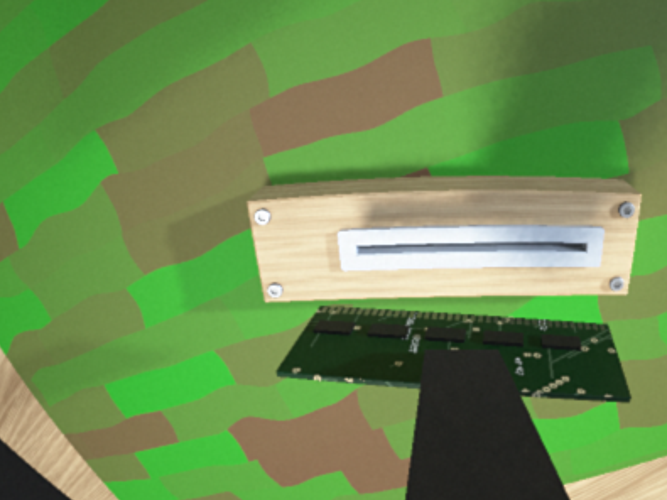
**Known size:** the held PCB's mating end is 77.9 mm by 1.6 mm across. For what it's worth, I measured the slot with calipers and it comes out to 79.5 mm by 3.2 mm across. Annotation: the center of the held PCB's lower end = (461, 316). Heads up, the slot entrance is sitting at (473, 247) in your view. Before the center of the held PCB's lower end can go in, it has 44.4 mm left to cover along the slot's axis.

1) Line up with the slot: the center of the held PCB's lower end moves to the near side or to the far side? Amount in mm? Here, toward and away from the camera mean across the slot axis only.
1 mm to the near side

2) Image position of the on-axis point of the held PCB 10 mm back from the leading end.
(458, 334)

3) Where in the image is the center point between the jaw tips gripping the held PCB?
(461, 366)

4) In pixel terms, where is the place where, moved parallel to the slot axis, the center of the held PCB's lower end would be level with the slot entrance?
(455, 251)

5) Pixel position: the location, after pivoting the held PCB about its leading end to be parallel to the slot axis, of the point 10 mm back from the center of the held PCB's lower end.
(463, 336)

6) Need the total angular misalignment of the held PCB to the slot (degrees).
7
